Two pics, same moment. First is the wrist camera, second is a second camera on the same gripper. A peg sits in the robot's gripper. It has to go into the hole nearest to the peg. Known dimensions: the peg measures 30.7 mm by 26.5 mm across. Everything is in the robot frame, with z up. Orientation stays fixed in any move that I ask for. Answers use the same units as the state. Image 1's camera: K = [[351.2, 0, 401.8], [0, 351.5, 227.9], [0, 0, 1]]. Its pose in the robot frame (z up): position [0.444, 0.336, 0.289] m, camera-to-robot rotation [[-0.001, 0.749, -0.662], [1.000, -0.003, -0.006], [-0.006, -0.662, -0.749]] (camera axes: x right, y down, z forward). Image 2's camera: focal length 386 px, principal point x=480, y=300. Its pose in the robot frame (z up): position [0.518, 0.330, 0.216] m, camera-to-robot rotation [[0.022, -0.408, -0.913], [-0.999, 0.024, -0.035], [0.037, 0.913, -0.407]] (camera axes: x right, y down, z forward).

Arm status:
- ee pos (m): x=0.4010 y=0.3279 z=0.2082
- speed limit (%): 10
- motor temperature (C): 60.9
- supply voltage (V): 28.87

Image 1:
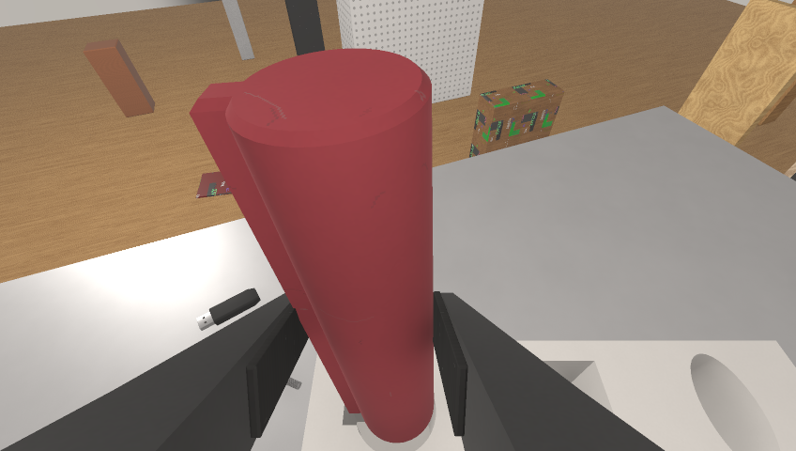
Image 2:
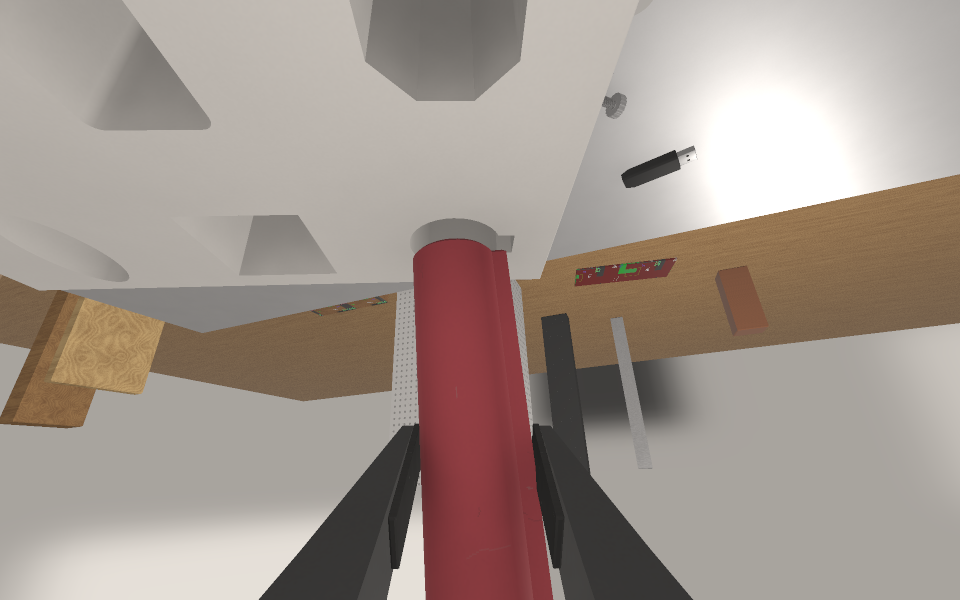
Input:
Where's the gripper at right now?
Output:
x=0.4010 y=0.3279 z=0.2082
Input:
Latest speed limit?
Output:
10%
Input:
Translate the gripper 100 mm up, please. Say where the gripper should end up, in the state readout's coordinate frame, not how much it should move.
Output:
x=0.4010 y=0.3279 z=0.3082
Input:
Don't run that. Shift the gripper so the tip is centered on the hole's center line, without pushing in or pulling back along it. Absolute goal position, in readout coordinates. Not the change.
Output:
x=0.4022 y=0.3270 z=0.2082
